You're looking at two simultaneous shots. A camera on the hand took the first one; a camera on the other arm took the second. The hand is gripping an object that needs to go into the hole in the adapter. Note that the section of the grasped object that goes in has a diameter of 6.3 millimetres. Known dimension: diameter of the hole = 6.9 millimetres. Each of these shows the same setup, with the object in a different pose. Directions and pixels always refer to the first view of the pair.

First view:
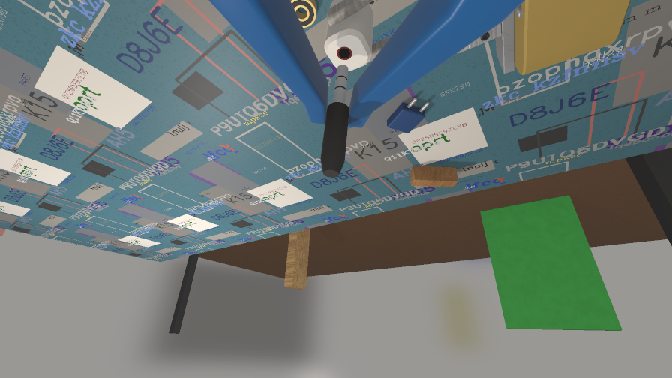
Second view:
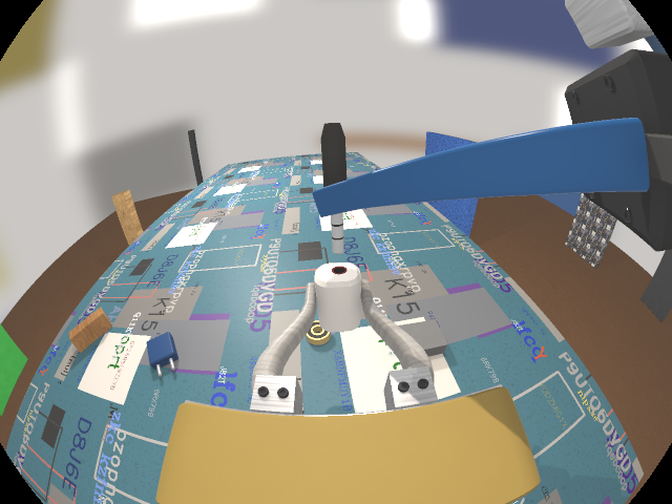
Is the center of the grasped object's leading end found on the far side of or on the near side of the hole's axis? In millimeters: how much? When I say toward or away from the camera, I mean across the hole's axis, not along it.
Far side, 0.1 mm
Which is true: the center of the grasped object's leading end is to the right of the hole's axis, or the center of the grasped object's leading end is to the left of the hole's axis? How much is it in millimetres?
0.0 mm

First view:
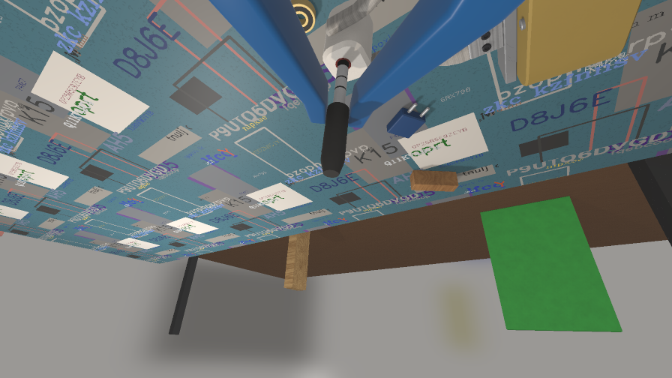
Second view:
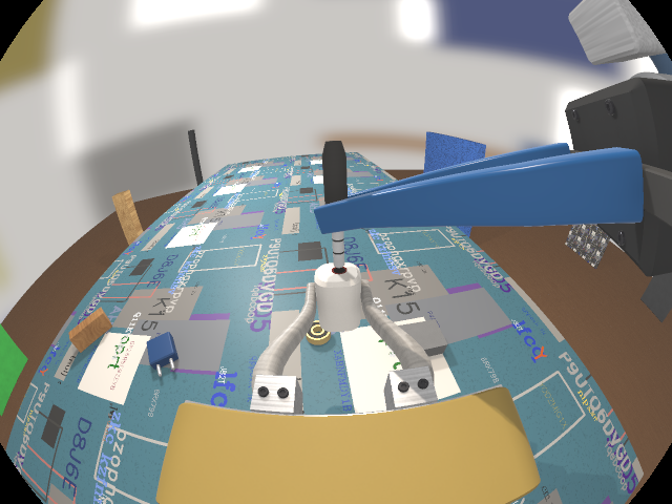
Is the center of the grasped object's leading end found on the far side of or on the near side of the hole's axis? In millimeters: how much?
0.0 mm
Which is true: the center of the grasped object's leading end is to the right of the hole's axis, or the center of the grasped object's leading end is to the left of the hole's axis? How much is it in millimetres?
0.0 mm

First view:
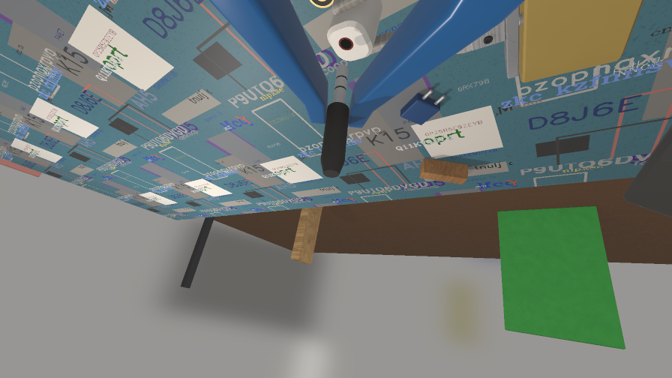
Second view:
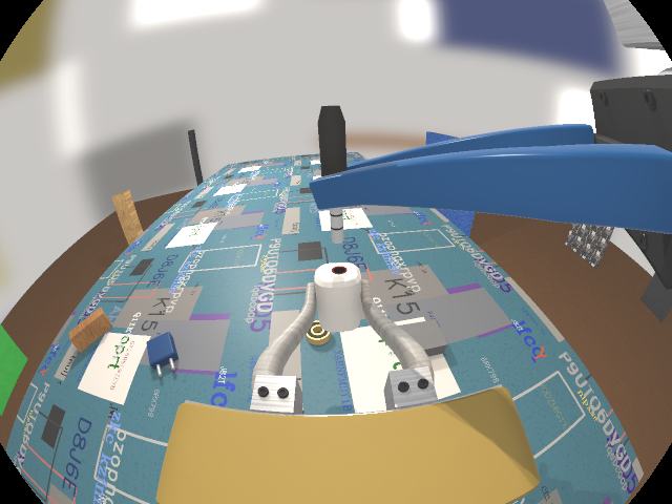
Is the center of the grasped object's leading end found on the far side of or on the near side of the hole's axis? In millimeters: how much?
Near side, 1.6 mm
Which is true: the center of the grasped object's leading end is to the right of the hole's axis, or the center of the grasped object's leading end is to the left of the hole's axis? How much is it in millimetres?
Right, 2.1 mm

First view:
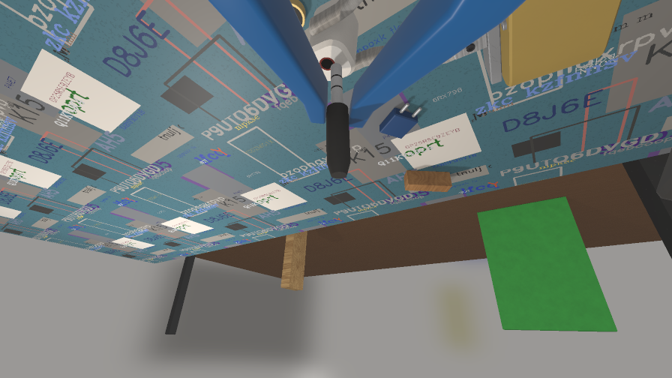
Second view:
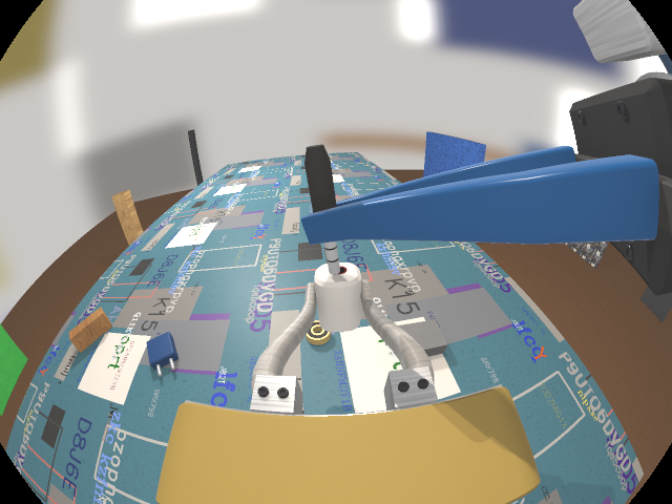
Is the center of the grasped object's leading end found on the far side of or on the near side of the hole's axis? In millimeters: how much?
Near side, 0.6 mm
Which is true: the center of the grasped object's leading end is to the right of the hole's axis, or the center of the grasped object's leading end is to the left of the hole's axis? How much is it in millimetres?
Right, 5.2 mm

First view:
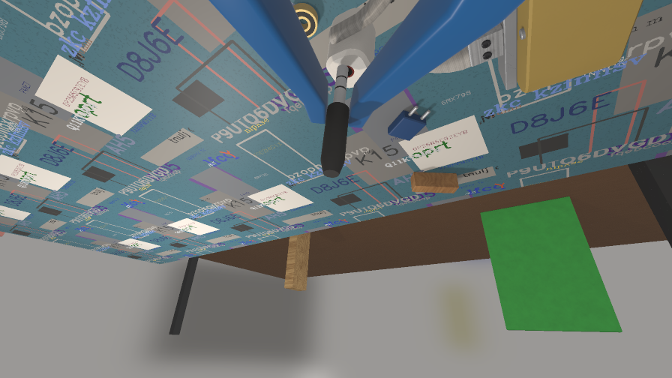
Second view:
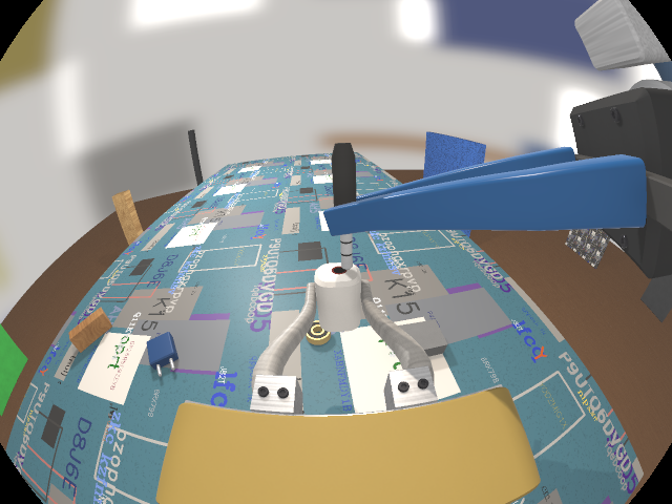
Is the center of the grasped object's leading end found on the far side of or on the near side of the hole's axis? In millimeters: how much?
Near side, 3.8 mm
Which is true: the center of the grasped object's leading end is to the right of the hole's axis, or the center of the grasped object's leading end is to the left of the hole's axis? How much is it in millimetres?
Left, 2.3 mm

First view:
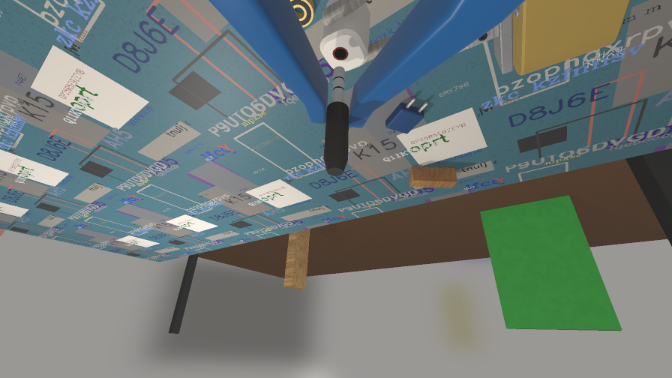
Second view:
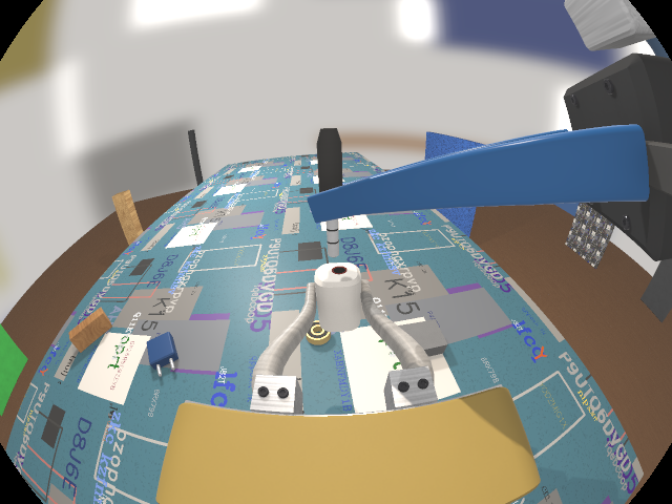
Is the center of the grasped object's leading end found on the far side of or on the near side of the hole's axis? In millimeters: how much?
Far side, 3.2 mm
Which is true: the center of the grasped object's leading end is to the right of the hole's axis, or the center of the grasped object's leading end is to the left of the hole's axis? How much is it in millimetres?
Right, 0.4 mm
